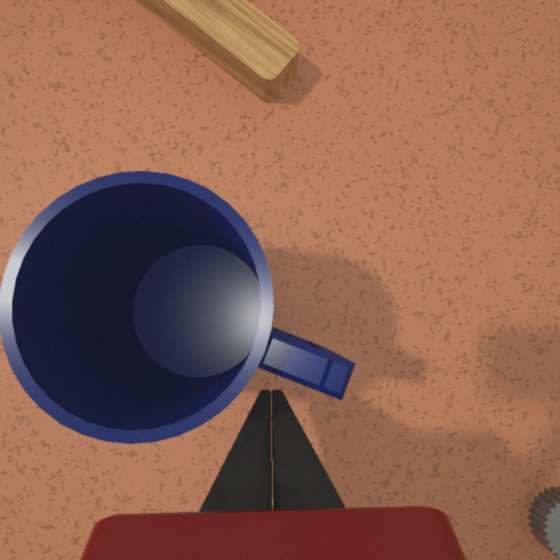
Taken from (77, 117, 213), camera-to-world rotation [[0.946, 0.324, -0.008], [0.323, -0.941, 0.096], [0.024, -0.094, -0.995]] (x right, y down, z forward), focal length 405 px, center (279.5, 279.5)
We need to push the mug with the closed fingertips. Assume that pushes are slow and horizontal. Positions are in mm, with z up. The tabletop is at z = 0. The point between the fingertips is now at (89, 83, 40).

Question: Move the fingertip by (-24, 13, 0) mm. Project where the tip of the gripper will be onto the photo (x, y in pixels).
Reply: (226, 356)

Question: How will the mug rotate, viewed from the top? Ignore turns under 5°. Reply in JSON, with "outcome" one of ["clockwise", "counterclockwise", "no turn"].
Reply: {"outcome": "no turn"}
